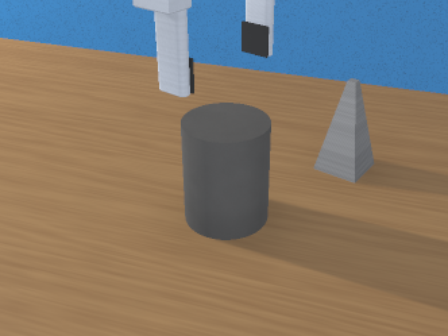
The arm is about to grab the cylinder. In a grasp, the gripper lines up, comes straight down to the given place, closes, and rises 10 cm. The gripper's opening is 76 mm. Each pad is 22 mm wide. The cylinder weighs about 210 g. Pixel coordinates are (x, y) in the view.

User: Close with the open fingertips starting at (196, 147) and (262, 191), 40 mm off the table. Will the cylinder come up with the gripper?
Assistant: Yes.
